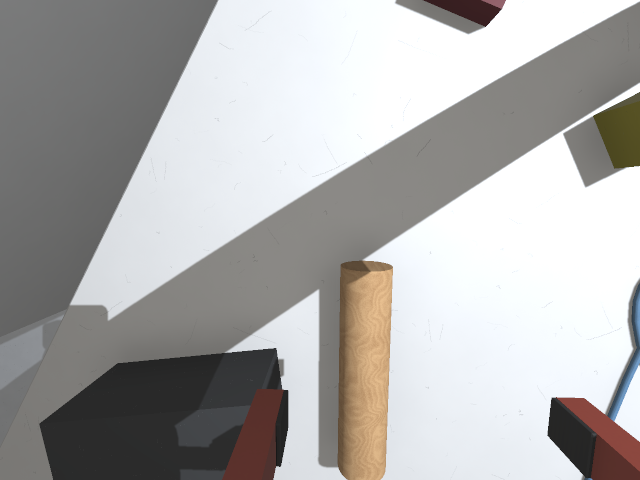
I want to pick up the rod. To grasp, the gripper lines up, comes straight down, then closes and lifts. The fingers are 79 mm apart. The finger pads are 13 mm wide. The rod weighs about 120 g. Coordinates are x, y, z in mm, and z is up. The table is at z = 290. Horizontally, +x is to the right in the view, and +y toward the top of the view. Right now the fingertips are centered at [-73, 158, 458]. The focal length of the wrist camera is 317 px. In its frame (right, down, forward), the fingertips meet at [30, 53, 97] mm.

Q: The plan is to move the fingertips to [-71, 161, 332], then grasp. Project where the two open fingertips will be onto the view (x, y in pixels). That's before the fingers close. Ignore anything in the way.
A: [315, 287] and [428, 289]

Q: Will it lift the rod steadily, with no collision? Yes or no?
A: No

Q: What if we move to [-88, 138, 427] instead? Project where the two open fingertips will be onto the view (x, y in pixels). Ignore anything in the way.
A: [262, 404] and [454, 410]

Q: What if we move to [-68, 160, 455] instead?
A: [304, 397] and [559, 405]

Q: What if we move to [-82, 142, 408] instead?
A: [284, 371] and [454, 376]

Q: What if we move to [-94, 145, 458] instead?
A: [224, 443] and [476, 452]

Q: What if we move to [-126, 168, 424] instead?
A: [171, 331] and [361, 336]

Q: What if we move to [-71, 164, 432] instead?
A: [303, 350] and [510, 355]
